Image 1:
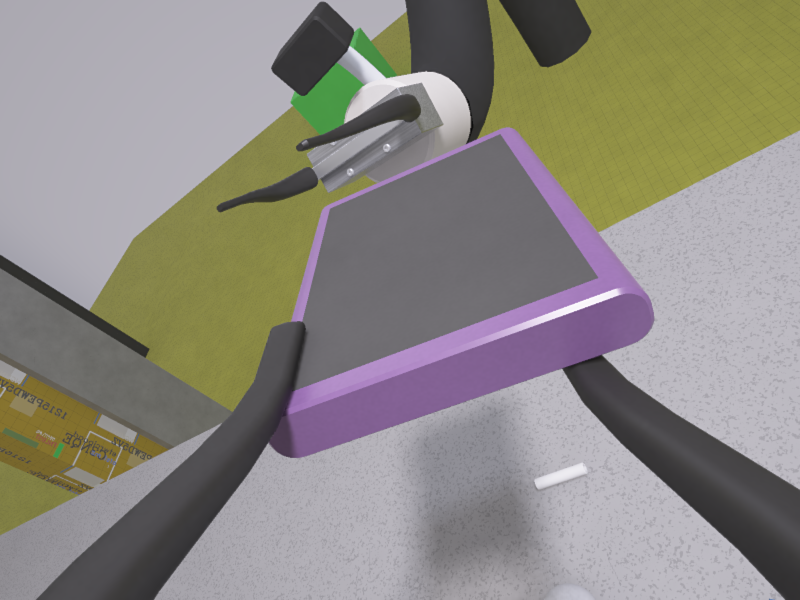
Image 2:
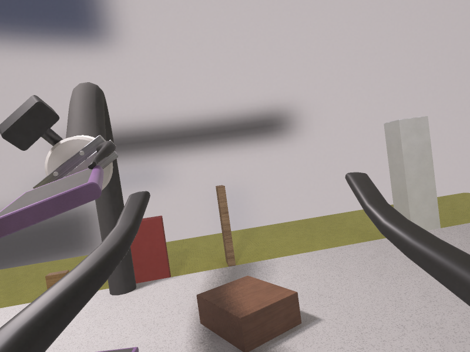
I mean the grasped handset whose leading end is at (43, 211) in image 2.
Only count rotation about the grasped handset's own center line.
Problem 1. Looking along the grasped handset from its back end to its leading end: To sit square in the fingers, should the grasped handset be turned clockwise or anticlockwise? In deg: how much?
clockwise, 18°

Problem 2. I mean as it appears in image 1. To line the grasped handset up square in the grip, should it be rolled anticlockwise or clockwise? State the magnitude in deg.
clockwise, 18°

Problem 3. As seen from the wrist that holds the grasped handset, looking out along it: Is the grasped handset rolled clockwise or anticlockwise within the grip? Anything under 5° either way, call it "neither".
anticlockwise
